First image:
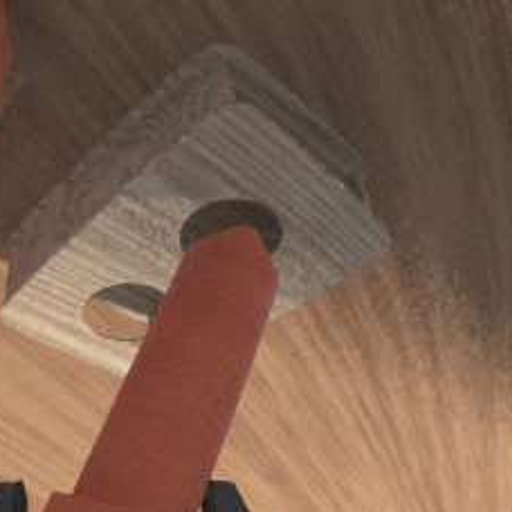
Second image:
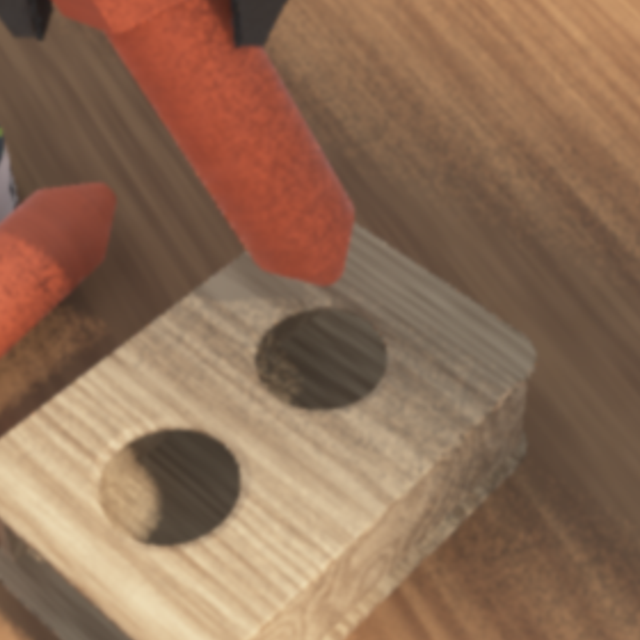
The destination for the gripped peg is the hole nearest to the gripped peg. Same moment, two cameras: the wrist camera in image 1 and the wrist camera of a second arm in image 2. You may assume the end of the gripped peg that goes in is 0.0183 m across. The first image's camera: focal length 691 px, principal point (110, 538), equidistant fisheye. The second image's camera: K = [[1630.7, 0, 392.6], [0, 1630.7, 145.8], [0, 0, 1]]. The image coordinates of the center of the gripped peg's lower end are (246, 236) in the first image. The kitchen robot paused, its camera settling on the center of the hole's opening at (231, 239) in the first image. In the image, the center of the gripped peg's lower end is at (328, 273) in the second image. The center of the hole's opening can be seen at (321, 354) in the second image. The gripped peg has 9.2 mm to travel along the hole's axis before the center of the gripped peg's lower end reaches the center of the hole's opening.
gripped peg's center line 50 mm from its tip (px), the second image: (196, 57)
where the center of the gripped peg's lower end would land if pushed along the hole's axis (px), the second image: (329, 309)
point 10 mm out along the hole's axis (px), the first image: (236, 273)

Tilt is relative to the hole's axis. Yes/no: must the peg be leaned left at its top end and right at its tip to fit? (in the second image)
no

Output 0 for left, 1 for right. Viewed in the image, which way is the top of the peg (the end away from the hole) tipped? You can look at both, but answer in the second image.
0
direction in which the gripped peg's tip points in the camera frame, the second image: [0.36, 0.68, 0.64]
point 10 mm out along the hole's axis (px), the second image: (320, 314)

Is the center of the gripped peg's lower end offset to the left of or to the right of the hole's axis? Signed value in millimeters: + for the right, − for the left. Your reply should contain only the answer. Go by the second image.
2

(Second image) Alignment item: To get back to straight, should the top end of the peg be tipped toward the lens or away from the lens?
The top end should be tipped 2° toward the lens.

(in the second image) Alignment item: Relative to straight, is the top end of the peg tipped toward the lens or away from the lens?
The top end is tipped 2° away from the lens.
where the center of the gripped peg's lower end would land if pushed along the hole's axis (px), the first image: (240, 205)

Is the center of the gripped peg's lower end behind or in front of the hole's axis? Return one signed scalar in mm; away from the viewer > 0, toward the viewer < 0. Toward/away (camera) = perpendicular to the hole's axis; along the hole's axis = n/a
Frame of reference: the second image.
10

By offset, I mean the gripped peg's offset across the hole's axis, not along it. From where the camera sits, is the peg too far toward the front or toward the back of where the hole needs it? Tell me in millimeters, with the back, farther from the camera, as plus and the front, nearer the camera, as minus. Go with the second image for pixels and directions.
+10 mm
